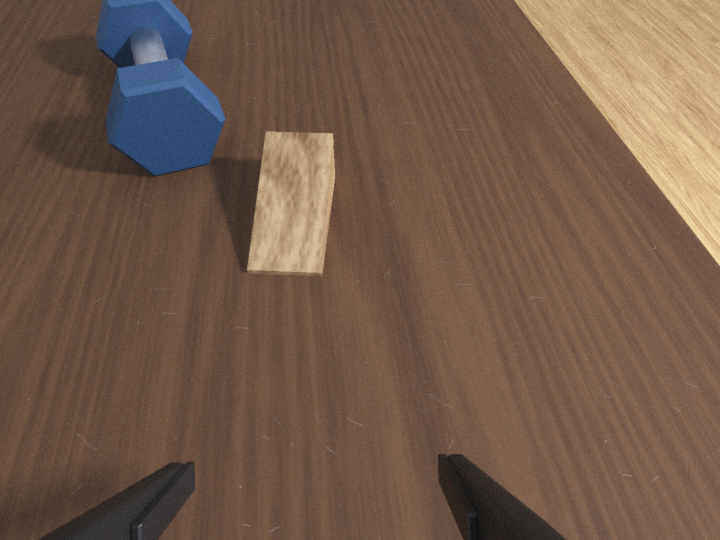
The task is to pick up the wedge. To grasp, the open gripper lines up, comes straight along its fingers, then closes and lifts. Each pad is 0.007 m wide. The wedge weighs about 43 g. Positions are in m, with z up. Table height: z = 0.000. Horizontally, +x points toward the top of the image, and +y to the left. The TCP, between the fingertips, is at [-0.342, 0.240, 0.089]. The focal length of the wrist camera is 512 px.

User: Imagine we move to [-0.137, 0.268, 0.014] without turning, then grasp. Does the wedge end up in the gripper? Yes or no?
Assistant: Yes

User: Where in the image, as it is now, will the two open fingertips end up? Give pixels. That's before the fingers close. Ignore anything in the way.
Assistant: [248, 184] and [347, 181]

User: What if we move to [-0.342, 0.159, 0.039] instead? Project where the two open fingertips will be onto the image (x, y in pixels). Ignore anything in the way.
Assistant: [479, 527] and [666, 521]

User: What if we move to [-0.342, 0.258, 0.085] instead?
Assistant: [128, 479] and [366, 472]
